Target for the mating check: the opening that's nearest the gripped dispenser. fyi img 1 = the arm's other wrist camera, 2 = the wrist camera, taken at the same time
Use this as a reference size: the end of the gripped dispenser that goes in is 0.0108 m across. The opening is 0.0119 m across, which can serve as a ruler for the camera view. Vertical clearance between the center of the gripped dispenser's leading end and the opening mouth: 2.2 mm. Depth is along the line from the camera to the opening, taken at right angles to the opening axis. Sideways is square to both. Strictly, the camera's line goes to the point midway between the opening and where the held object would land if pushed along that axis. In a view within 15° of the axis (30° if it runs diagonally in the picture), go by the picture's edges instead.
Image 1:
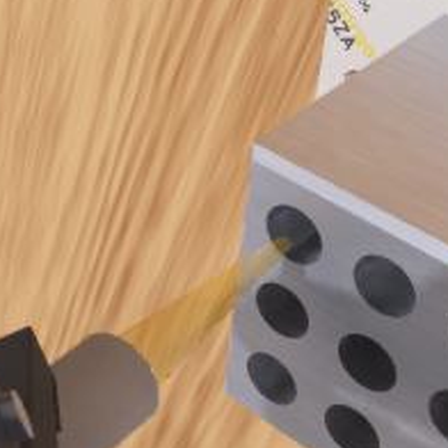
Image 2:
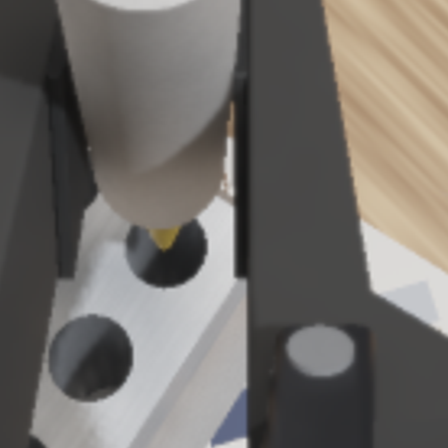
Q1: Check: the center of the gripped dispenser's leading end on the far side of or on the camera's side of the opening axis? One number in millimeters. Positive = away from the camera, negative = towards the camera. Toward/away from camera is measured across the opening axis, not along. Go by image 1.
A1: 0.1
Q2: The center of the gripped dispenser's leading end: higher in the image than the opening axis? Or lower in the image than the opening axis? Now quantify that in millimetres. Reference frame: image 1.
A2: lower, 0.1 mm
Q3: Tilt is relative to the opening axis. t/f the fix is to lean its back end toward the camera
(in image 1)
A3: false
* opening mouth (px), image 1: [293, 235]
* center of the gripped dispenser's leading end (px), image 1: [285, 241]
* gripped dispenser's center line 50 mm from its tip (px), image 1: [104, 388]
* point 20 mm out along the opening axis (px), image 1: [220, 290]
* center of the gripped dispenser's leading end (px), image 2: [164, 241]
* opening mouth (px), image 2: [166, 246]
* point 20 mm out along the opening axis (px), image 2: [161, 202]
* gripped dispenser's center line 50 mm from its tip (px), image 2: [159, 155]
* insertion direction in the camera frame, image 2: [-0.02, 0.50, 0.86]
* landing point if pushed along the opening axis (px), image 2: [165, 246]
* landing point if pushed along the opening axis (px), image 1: [293, 235]
